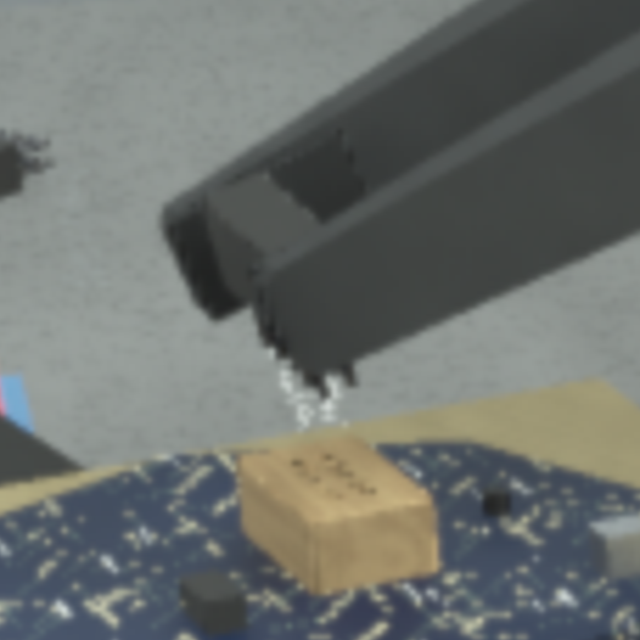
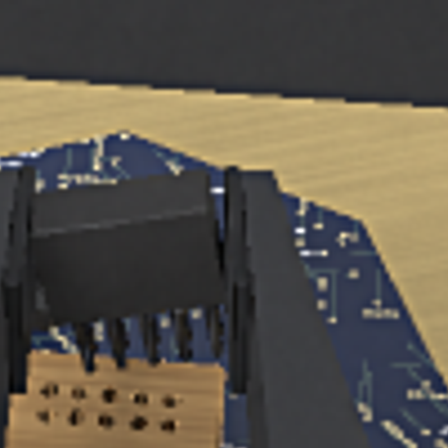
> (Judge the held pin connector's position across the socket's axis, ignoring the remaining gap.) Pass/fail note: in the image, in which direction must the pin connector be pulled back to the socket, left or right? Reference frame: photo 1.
Right

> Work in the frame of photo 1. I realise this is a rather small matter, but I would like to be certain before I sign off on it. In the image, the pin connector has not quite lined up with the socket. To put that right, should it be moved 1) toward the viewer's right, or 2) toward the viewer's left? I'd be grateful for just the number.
1

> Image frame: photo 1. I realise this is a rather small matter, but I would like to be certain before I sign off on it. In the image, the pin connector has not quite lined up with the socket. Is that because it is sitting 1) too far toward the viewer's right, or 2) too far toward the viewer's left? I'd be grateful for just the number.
2

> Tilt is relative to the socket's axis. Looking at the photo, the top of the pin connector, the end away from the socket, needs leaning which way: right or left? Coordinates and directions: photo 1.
right

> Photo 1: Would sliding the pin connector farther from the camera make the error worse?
Yes

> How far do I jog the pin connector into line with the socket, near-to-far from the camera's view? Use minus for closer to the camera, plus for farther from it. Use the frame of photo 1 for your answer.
-5 mm

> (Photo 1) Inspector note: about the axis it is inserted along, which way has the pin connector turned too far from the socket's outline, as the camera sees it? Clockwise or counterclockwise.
counterclockwise

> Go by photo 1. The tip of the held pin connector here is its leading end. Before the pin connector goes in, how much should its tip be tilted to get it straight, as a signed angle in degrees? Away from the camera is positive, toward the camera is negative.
-15°

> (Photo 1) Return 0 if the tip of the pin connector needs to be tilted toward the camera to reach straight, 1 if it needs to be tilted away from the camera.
0
